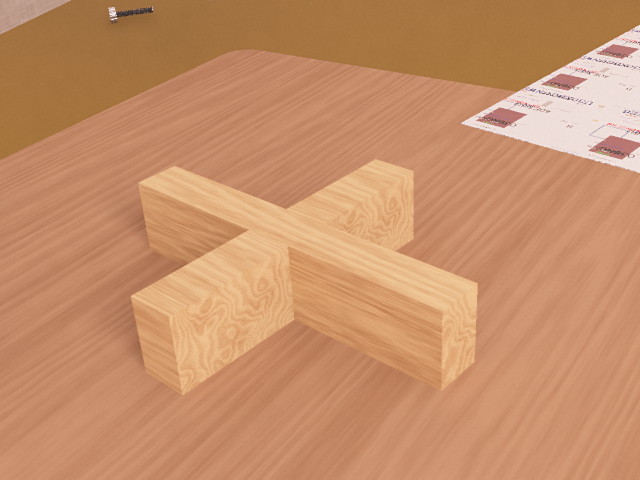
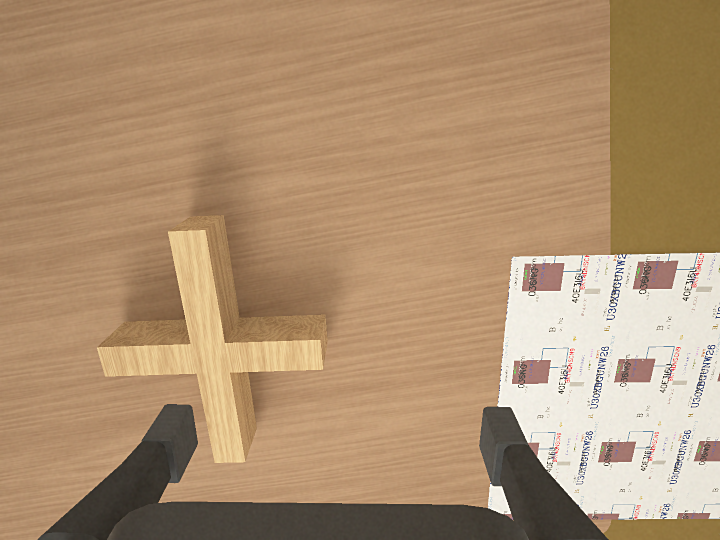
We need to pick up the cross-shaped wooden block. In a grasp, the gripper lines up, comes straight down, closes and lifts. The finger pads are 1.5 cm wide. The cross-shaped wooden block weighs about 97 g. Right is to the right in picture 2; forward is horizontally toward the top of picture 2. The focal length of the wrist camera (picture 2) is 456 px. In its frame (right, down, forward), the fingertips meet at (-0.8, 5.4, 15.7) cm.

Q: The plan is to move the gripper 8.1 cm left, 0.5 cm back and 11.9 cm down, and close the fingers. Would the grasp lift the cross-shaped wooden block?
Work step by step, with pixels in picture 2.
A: Open fingertips: (133, 295) and (297, 296)
Their height above the table: 1.0 cm
Way in: clear.
The fingers overlap it by 2.2 cm from their tips.
Width at the pads: 1.9 cm
Once gripped, the pads press on it head-on.
Weight: about 97 g
Center of mass: (218, 344), 3.0 cm horizontally from the middle of where it's gripped
The pads can hold that.
Answer: Yes

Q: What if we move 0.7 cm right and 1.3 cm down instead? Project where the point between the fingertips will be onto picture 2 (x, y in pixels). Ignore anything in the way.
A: (359, 402)

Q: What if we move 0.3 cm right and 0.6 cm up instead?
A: (344, 437)
